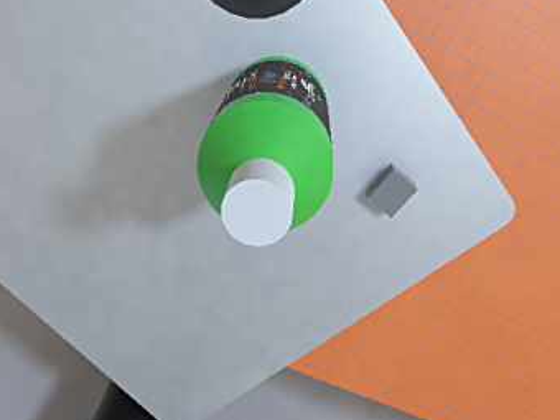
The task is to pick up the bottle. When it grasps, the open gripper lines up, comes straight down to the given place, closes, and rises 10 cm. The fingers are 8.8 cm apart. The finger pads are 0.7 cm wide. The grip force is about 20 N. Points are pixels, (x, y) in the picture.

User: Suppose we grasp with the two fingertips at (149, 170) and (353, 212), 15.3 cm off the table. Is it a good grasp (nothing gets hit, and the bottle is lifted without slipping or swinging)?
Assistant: Yes
